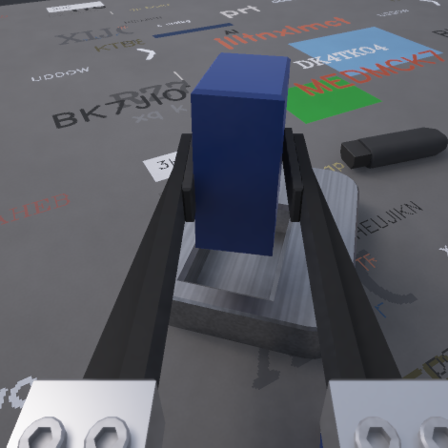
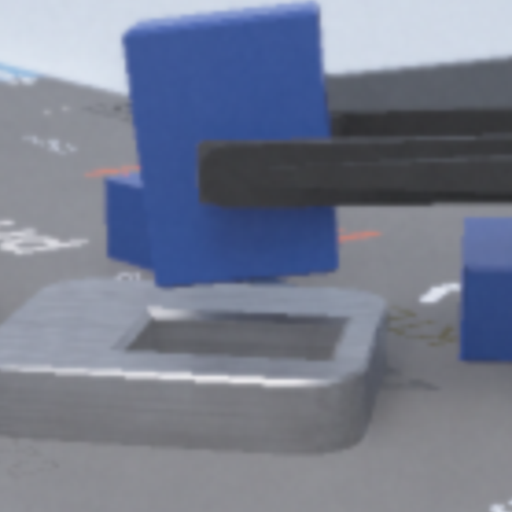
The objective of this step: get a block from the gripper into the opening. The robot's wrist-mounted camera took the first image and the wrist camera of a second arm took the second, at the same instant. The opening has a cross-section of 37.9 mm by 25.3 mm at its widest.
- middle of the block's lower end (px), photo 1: (242,217)
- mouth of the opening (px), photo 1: (242,239)
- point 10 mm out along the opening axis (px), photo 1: (242,216)
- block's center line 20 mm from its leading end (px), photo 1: (244,158)
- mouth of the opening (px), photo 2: (235,333)
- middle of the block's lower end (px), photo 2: (250,268)
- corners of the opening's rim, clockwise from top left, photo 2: (152,310), (344,318), (326,358), (119,348)
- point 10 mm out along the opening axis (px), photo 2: (234,280)
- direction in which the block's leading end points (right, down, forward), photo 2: [0.11, 0.91, 0.40]
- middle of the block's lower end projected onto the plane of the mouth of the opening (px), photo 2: (250,332)
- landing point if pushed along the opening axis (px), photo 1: (242,246)
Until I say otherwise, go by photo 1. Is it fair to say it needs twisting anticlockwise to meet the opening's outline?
No
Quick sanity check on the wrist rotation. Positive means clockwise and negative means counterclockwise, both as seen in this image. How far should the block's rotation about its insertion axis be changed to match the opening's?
7°
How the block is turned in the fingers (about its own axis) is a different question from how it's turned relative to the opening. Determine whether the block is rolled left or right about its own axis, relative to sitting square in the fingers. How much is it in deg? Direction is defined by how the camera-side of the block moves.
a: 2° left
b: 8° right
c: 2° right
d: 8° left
d
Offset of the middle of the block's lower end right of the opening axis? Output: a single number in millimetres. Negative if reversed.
-0.2
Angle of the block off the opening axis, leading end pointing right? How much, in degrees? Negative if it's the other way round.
-2
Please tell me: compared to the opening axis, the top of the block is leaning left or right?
right
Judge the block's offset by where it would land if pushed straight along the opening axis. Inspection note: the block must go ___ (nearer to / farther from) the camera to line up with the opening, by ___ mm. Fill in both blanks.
Farther from, 3.0 mm
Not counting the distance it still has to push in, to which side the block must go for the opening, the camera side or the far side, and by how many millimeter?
To the far side, 3.0 mm.
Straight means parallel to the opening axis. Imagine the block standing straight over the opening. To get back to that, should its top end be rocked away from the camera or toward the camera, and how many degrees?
Toward the camera, 6 degrees.
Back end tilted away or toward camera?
away
